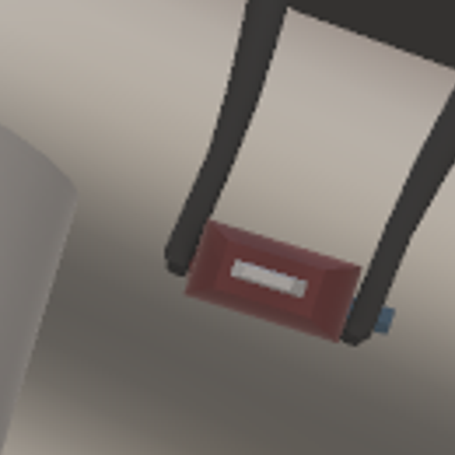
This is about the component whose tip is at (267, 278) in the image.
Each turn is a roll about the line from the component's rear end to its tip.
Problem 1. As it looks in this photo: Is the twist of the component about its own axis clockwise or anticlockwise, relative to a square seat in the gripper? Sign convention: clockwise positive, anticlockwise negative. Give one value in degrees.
-5

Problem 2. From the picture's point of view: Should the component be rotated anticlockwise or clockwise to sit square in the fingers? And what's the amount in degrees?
clockwise, 5°

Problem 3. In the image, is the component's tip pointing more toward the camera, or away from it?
toward
